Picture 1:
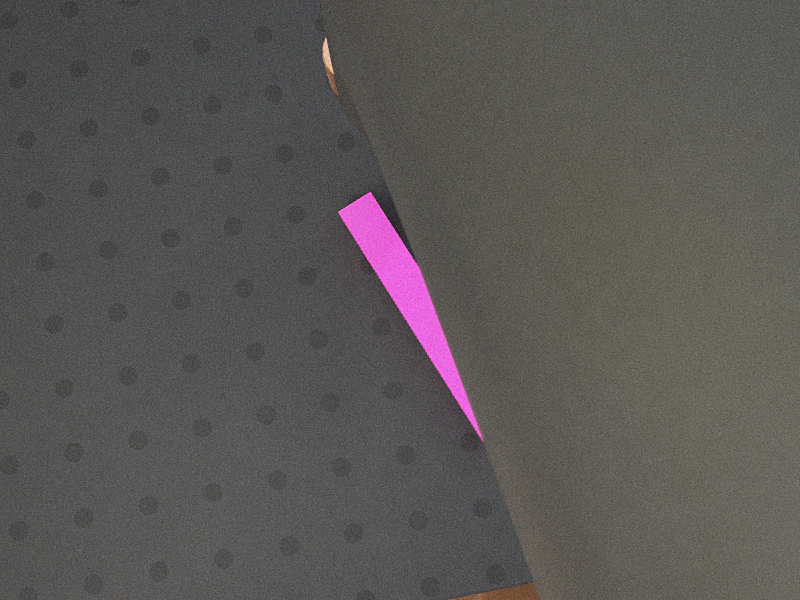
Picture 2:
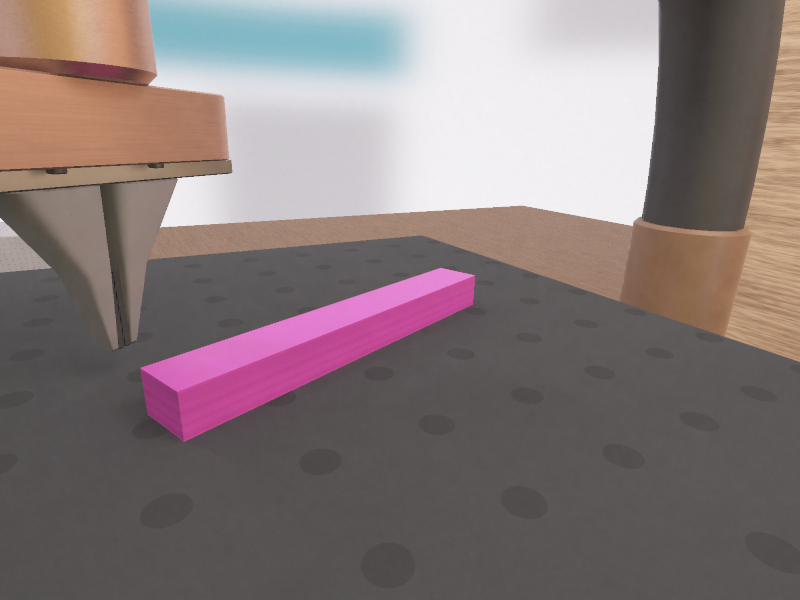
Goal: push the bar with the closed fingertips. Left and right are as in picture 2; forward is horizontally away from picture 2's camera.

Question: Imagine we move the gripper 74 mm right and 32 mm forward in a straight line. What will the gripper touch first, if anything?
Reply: The bar
